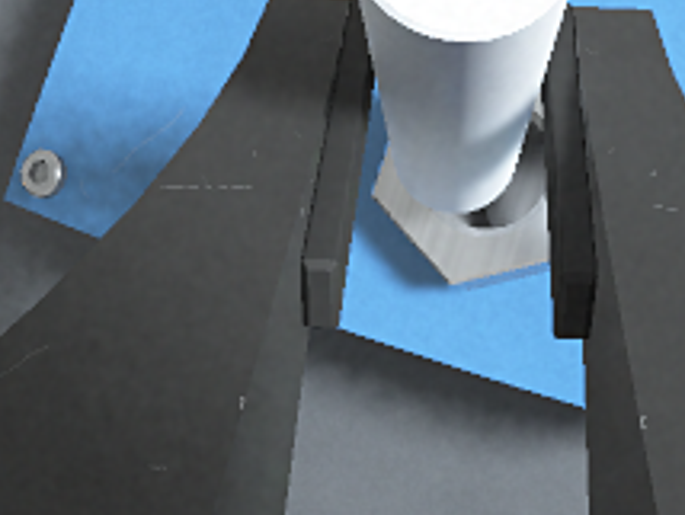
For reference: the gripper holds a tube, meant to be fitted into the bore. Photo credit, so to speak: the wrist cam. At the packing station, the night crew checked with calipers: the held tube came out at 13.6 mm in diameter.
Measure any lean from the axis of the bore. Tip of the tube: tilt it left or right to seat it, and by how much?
Right by 16°
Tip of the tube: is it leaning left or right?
Left.
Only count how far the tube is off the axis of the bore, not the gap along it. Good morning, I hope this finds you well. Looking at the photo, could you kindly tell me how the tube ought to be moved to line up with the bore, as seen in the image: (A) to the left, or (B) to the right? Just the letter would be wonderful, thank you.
B
